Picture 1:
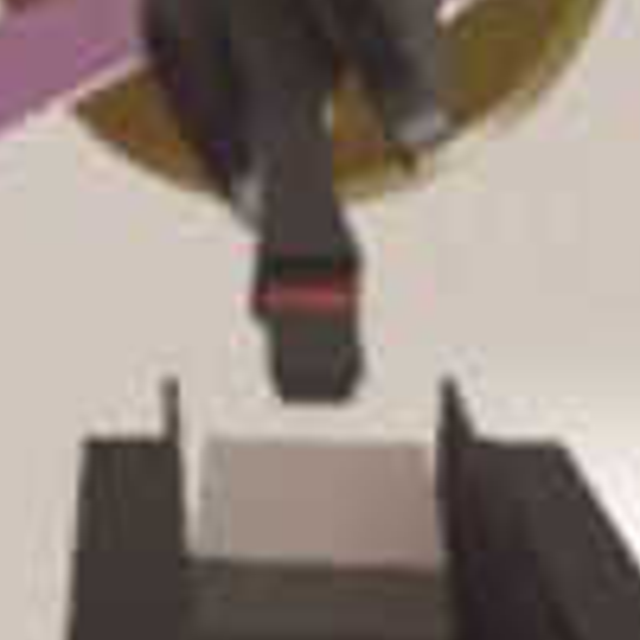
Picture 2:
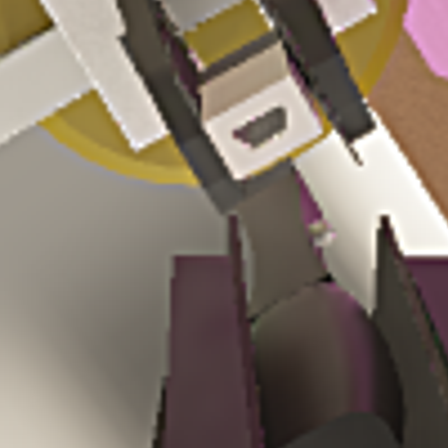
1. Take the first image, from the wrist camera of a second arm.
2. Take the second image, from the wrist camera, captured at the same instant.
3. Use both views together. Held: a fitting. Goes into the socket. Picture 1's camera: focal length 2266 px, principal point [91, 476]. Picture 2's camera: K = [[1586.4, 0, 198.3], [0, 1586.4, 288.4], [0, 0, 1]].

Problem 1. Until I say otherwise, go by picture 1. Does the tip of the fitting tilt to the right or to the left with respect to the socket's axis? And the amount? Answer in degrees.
2.3° right

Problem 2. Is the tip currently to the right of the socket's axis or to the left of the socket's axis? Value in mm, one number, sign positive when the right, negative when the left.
+0.2

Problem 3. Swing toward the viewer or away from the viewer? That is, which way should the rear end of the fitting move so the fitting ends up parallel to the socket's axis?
Away

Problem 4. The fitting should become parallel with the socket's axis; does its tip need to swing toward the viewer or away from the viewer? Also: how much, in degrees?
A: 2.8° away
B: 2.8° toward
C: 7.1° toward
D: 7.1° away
C
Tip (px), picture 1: [316, 389]
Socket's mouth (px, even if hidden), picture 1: [313, 510]
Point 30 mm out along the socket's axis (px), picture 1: [312, 335]
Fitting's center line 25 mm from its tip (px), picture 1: [300, 232]
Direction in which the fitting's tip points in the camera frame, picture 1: [-0.04, 0.48, -0.87]
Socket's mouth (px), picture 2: [263, 128]
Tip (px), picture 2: [271, 178]
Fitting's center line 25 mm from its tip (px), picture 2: [283, 234]
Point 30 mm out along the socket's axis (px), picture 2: [281, 217]
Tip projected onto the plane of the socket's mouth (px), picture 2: [261, 127]
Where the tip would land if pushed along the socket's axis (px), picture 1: [317, 505]
